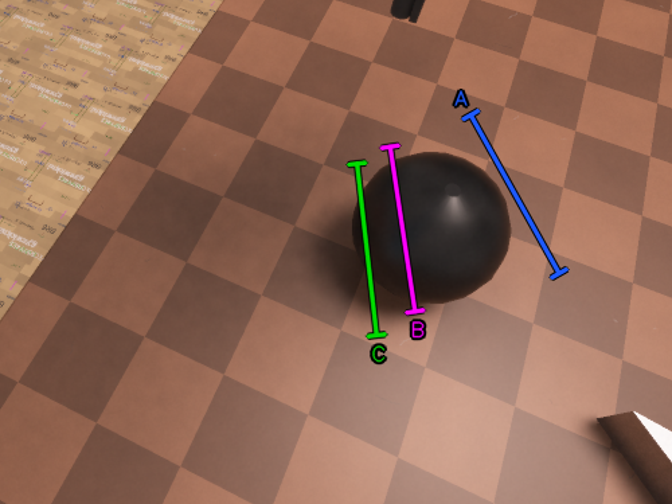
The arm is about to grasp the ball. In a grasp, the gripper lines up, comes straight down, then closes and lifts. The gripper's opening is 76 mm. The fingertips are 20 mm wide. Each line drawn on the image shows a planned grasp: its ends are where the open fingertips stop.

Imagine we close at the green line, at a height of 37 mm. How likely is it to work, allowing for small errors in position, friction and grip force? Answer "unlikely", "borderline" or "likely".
unlikely
